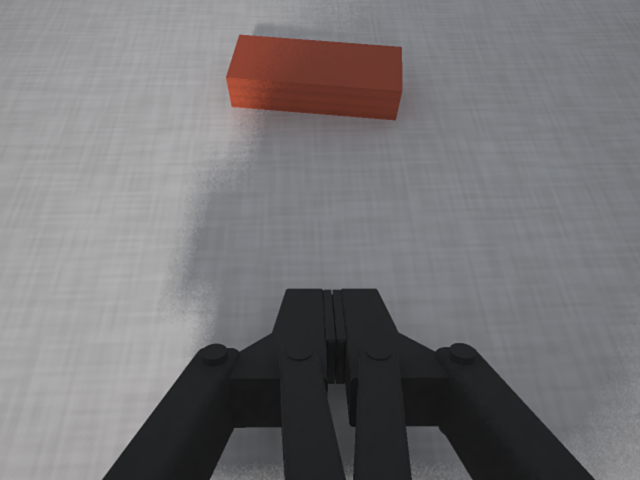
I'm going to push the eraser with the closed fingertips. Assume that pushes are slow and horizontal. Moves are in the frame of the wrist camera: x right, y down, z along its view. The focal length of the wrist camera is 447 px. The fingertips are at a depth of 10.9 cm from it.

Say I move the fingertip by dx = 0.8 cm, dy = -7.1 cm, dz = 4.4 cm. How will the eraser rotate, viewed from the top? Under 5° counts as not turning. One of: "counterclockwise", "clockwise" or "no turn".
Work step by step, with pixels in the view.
The push goes from (331, 308) to (350, 80).
In the view, it goes mostly up.
The center of mass is at (316, 77).
The push's line passes right of the center of mass.
Pushing up, right of the center of mass, turns it counterclockwise.
Answer: counterclockwise
